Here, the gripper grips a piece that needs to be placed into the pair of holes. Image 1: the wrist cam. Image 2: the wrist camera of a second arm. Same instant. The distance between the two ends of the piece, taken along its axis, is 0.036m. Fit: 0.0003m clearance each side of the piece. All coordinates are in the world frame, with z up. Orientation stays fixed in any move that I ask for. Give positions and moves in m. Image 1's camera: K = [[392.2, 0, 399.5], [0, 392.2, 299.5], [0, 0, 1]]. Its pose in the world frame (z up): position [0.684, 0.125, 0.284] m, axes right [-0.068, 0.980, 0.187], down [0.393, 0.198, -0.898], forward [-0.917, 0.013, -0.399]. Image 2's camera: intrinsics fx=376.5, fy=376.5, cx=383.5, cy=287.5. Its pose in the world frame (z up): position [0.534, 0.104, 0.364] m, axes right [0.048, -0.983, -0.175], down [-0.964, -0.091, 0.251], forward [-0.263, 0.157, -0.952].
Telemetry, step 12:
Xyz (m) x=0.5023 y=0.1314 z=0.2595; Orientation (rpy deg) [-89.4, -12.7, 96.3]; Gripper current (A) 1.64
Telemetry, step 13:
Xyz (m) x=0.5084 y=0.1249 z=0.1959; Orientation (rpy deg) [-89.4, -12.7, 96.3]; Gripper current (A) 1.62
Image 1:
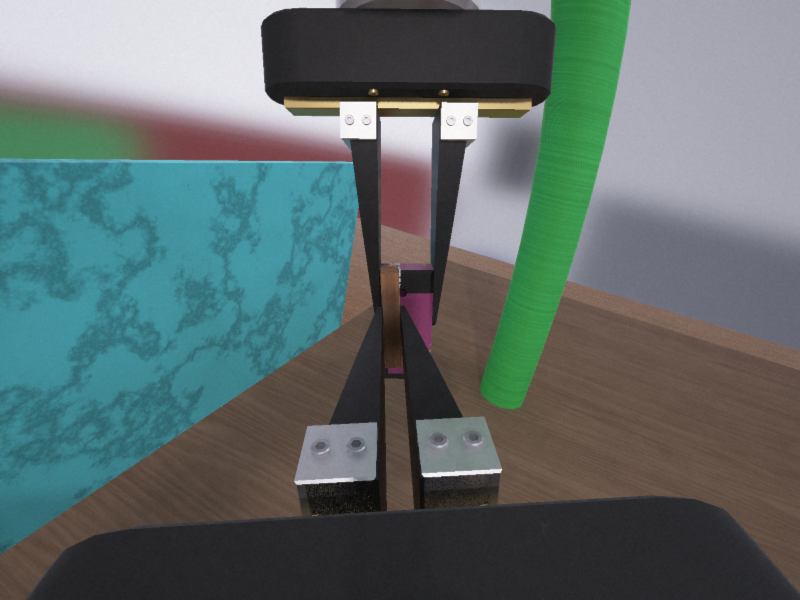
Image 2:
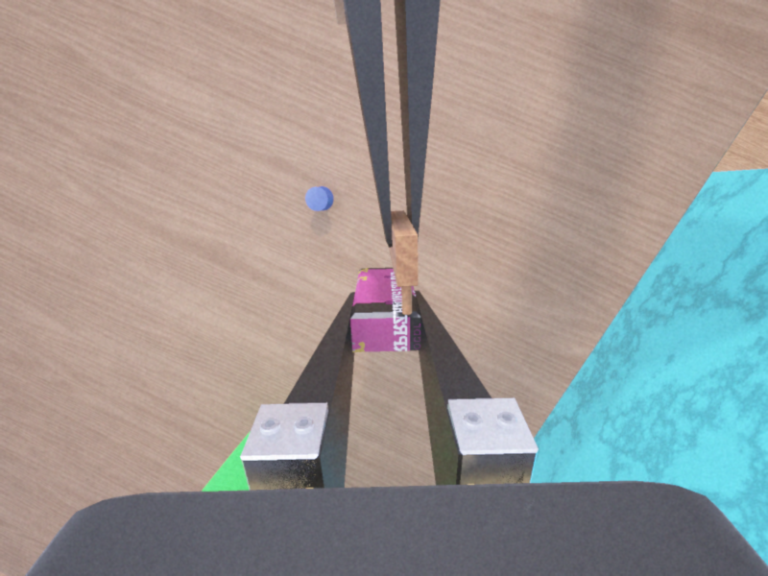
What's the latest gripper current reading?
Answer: 1.62 A

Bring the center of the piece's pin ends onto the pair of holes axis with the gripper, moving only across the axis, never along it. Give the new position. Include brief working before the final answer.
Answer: Now at x=0.5084 y=0.1249 z=0.1959
Move by x=0.0008 y=0.0088 z=-0.0116
x: 0.5084 + 0.0008 = 0.5092
y: 0.1249 + 0.0088 = 0.1337
z: 0.1959 - 0.0116 = 0.1843
=> x=0.5092 y=0.1337 z=0.1843

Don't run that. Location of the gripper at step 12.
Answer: x=0.5023 y=0.1314 z=0.2595
